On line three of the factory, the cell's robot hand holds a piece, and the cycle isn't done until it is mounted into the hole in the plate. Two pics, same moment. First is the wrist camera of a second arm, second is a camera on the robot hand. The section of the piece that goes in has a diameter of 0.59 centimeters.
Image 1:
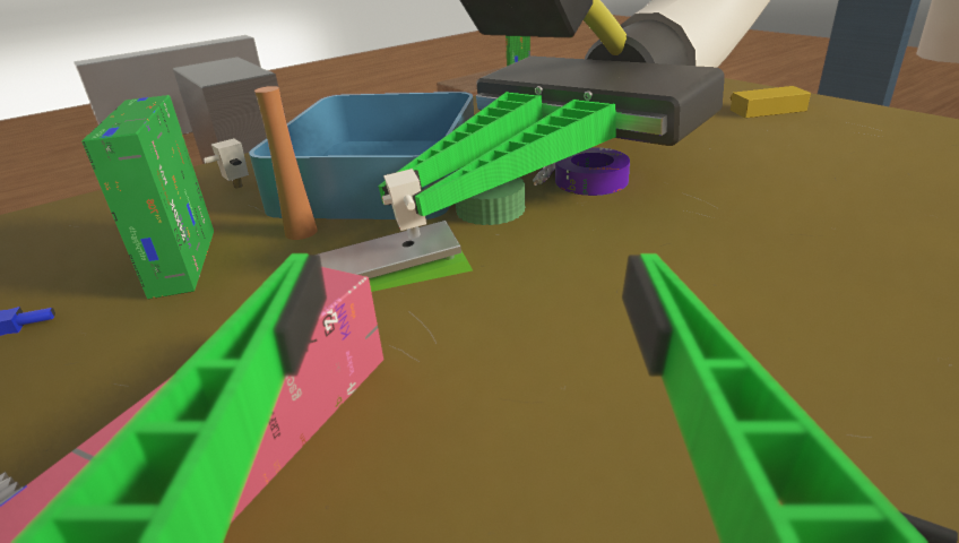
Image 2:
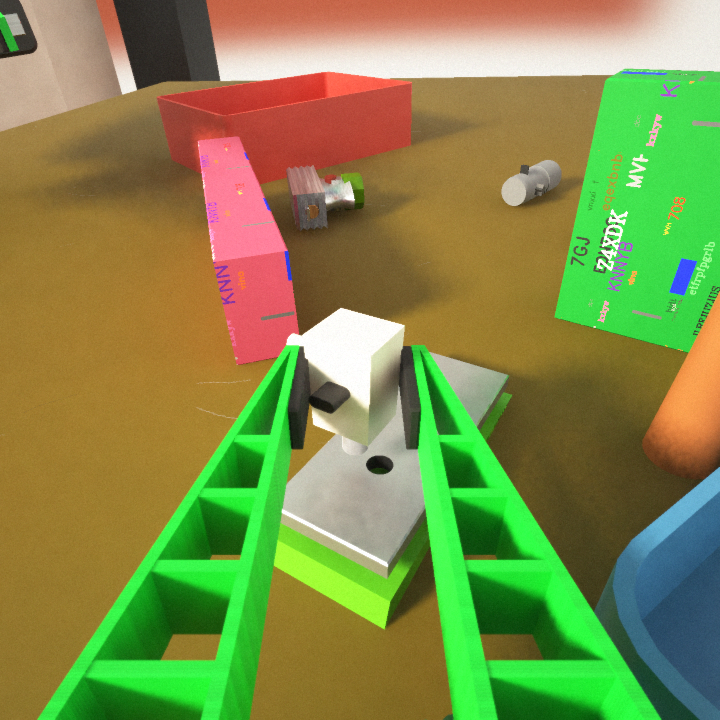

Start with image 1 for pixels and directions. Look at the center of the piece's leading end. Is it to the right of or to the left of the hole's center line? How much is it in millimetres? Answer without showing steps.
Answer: right, 3.6 mm

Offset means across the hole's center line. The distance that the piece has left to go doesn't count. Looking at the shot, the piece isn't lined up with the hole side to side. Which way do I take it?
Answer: Left

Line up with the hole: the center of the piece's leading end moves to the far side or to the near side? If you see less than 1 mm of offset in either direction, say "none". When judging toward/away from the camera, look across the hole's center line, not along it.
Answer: far side

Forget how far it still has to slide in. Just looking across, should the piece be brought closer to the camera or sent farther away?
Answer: farther away
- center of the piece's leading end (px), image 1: (414, 235)
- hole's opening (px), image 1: (408, 243)
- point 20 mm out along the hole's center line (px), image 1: (399, 206)
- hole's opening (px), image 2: (379, 464)
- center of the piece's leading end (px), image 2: (355, 446)
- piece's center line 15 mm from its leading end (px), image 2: (354, 392)
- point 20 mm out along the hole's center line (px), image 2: (381, 394)
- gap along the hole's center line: 5.8 mm
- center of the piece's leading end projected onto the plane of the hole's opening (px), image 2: (355, 465)
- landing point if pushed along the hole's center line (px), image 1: (416, 246)

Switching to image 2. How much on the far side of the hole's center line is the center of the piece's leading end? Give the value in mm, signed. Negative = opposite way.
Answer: -0.5
